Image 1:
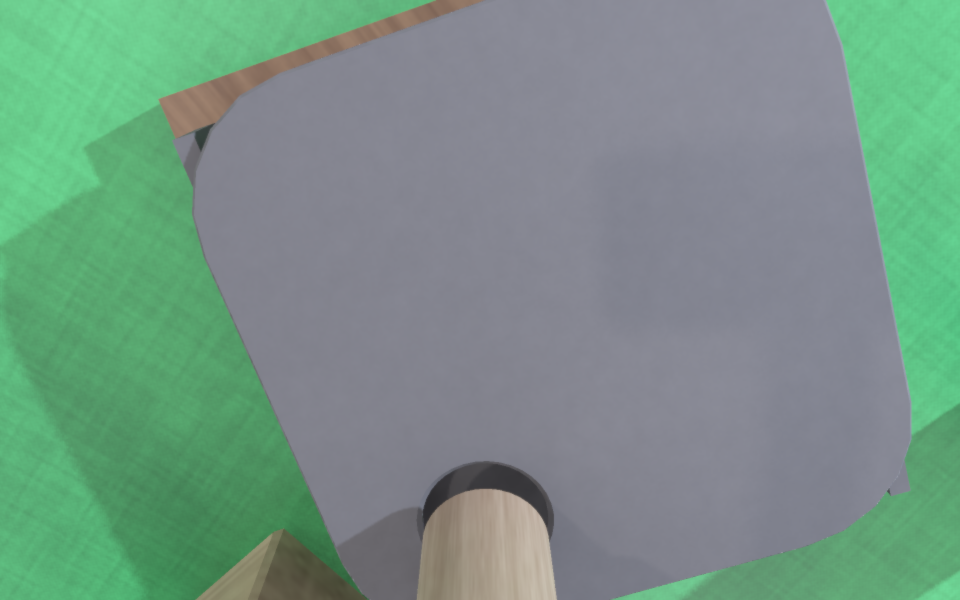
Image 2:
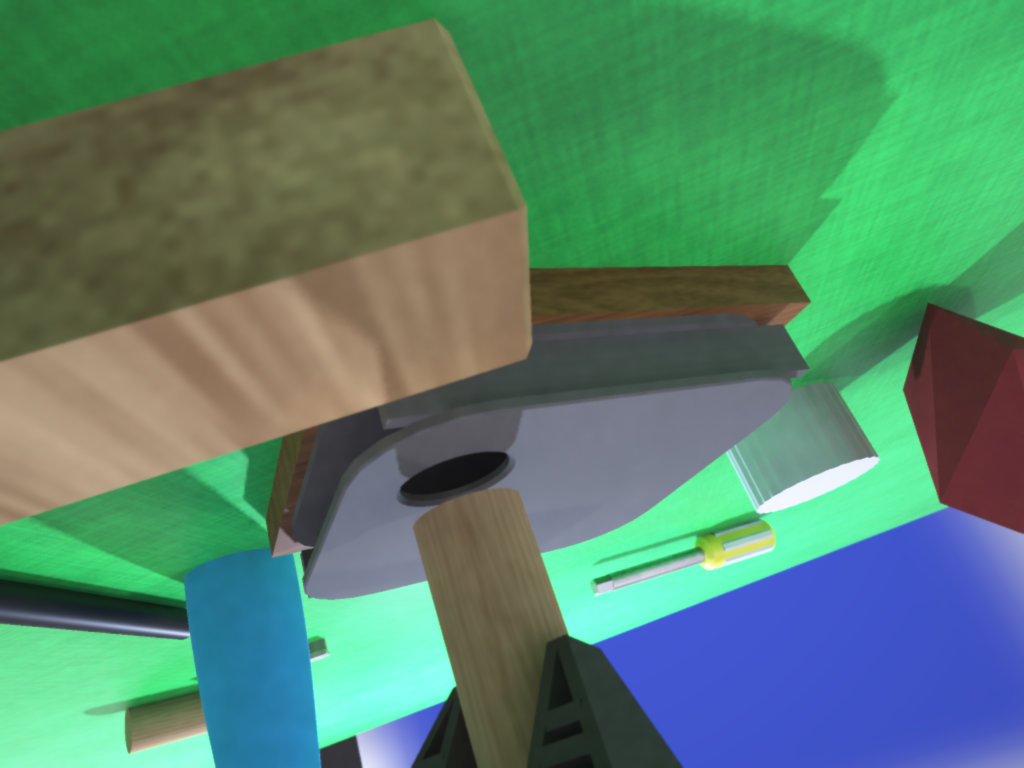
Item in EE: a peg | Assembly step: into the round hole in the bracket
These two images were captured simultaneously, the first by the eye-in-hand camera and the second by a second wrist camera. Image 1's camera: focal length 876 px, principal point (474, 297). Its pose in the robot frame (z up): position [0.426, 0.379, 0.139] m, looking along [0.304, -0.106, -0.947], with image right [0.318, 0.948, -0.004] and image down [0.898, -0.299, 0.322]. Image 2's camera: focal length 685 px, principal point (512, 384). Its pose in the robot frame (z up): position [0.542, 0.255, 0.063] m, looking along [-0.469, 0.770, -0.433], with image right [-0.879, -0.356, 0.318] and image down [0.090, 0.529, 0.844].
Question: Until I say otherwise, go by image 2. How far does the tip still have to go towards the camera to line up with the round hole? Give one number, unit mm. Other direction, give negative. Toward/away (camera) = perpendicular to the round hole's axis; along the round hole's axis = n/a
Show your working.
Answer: Image 2: tip at (467, 512), round hole at (457, 480)
Image 1: tip at (485, 544), round hole at (485, 522)
Let g be the gap along the axis, d the offset away from image 2's camera, and s the offset to the right in image 2
s ≈ 0.1 mm
In image 2 it looks 5.5 mm out along the axis: 0.94 g + 0.34 d = 5.5
In image 1 it looks 0.0 mm across the axis (right is positive): 0.75 d - 0.66 s = 0.0
Solving: g = 5.8 mm, d = 0.1 mm
=> 0.1
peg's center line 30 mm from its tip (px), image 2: (526, 702)
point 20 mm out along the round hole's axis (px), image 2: (493, 596)
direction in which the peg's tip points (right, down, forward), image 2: [-0.32, -0.84, 0.43]
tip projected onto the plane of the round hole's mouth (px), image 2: (457, 480)
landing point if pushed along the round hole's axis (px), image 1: (485, 521)
